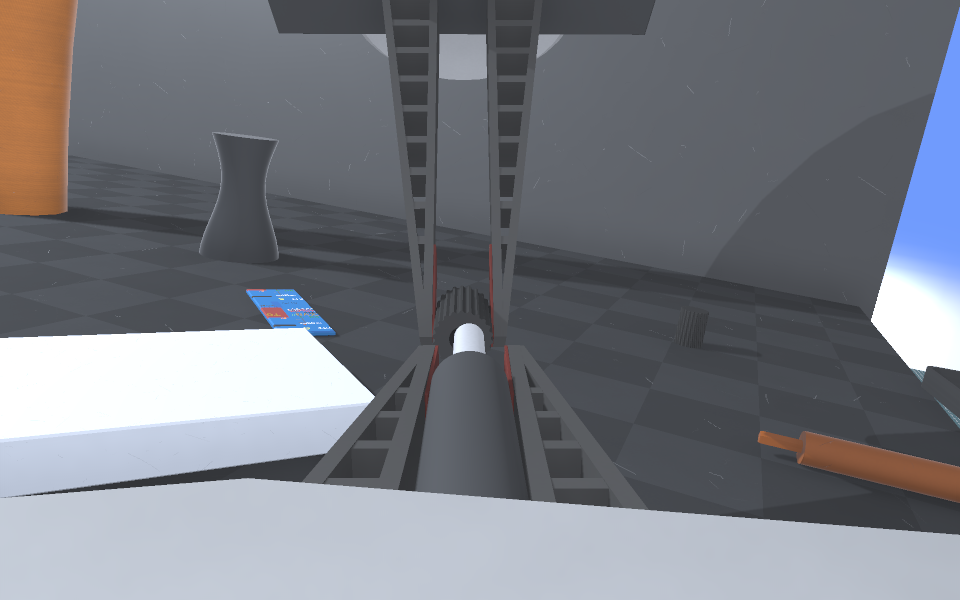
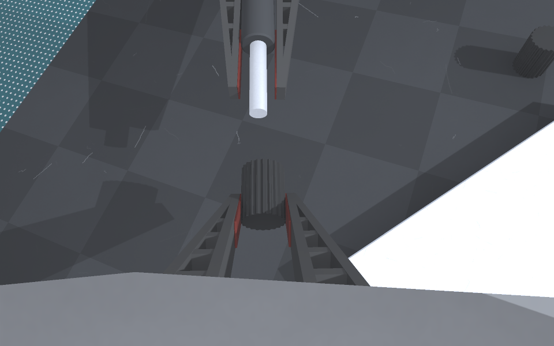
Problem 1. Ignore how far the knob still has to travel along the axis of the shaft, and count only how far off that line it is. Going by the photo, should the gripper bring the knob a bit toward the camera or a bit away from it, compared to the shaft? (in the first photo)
A bit toward the camera, 6.2 mm.
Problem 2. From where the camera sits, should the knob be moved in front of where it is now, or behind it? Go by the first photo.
in front
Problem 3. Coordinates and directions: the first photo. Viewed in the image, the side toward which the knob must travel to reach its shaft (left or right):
Right
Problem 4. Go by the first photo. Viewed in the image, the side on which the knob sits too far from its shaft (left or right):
Left
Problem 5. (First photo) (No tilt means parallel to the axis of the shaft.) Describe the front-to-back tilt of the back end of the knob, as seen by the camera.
Leaning toward the camera
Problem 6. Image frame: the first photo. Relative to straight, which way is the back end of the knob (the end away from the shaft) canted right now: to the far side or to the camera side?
Camera side
